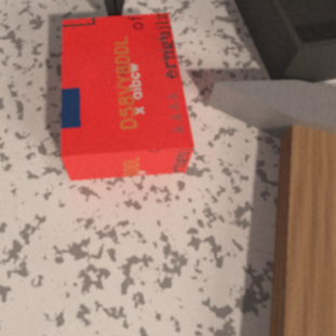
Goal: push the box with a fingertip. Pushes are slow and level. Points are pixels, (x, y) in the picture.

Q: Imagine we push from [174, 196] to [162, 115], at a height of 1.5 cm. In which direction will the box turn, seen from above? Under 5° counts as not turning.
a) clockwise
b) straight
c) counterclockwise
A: c
